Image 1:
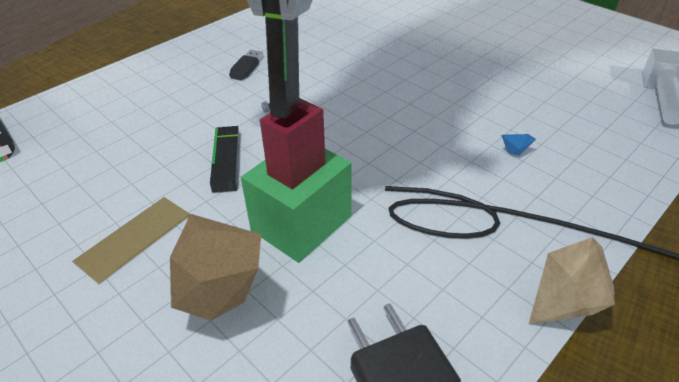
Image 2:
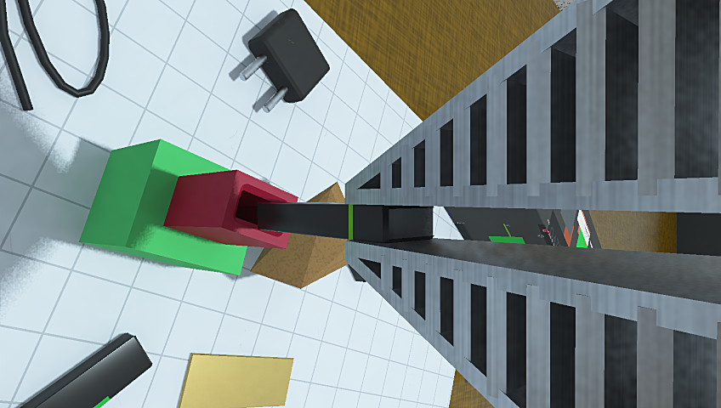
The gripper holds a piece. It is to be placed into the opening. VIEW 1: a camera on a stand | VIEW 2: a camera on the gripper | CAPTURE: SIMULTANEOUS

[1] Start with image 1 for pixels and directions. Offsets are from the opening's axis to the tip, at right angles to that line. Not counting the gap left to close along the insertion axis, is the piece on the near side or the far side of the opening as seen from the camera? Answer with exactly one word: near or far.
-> near
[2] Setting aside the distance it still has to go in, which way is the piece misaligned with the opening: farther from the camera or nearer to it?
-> Nearer
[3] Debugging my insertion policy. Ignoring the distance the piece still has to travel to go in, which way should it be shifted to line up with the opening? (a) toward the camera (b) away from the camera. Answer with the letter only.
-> b
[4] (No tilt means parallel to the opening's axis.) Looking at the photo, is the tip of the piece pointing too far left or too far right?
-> It's pointing too far left.
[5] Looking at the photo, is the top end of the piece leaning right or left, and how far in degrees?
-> Right, 3°
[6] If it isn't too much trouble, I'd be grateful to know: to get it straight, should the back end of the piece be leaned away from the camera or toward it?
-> Toward
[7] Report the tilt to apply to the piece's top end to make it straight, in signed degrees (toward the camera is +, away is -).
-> +9°
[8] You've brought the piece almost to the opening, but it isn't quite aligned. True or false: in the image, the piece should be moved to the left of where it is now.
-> False
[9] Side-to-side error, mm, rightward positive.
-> -3 mm
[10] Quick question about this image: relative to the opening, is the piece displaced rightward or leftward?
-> It's displaced leftward.
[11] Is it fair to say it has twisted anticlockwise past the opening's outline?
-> Yes
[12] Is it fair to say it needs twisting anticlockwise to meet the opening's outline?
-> No
